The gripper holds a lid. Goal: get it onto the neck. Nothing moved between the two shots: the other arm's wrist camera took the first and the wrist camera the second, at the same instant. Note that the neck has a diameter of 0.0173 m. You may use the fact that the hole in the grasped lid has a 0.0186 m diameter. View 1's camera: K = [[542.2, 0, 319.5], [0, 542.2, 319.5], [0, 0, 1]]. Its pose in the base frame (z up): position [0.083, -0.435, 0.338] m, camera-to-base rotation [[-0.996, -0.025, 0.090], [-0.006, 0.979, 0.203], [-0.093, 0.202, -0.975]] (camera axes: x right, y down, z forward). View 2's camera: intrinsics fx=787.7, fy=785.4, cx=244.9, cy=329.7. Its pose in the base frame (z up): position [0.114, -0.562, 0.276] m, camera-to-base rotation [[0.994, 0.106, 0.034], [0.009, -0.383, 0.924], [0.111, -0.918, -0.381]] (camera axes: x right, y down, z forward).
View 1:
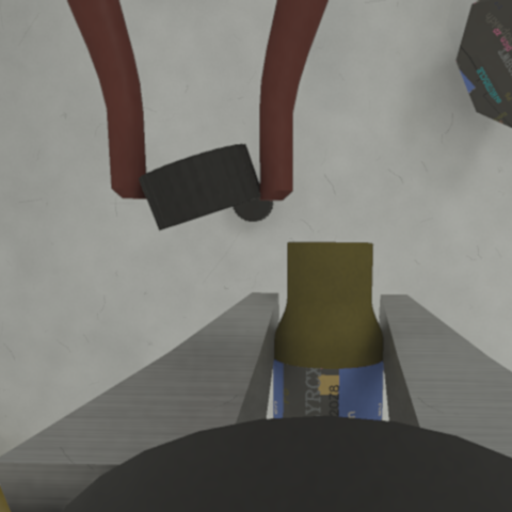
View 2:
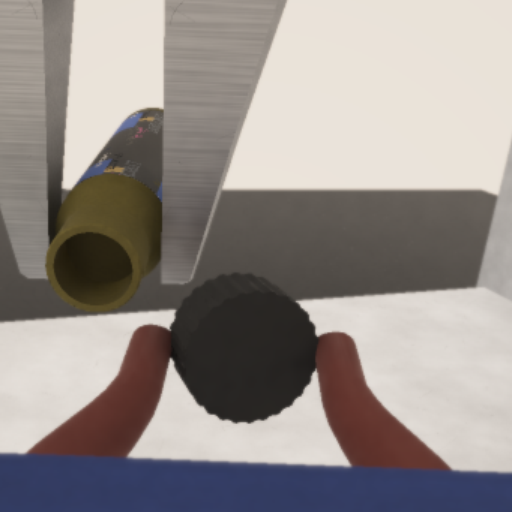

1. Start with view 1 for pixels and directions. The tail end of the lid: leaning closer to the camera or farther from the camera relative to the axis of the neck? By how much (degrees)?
closer, 4°
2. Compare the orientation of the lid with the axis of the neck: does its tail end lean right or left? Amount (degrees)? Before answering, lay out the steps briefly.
Leading end at [212, 213]
10 mm back along its center line: [195, 167]
If it were straight, that would be at [211, 165]
The difference has a component of 15.8 px left
At about 4.78 px/mm, that's 15.8 / 4.78 = 3.3 mm
Its tail end leans asin(3.3 / 10) = 19° that way, so its leading end points right
=> left, 19°
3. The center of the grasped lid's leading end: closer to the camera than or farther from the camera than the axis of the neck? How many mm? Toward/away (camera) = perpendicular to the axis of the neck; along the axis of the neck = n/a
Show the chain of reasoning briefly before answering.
View 1: leading end at [212, 213], neck at [330, 242]
View 2: leading end at [233, 336], neck at [93, 269]
Let g be the gap along the axis, d the offset away from view 1's camera, and s the offset to the right in view 1
s ≈ -24.4 mm
In view 1 it looks 5.8 mm out along the axis: 1.0 g = 5.8
In view 2 it looks -0.6 mm out along the axis: 0.42 g + 0.76 d + 0.5 s = -0.6
Solving: g = 5.8 mm, d = 12.1 mm
=> farther, 12.1 mm
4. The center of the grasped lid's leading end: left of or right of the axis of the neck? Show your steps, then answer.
Leading end at [212, 213], neck at [330, 242]
Gap along the axis ≈ 5.9 mm
Pushed straight on, it lands at [212, 240]
Its miss has a component of 117.5 px left
Scale that way ≈ 4.82 px/mm
Offset = 117.5 / 4.82 = 24.4 mm
=> left
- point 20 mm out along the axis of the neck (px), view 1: [331, 138]
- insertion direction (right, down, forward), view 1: [-0.01, 0.99, 0.14]
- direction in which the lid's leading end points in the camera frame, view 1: [0.31, 0.92, 0.23]
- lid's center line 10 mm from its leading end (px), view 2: [251, 356]
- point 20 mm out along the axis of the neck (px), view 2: [69, 317]
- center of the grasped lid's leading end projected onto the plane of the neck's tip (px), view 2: [234, 321]
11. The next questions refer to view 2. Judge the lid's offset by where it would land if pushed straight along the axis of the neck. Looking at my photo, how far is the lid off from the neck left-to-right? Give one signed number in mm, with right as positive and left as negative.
+27.1 mm
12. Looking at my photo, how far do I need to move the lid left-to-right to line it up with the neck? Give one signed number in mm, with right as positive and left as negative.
-27.1 mm
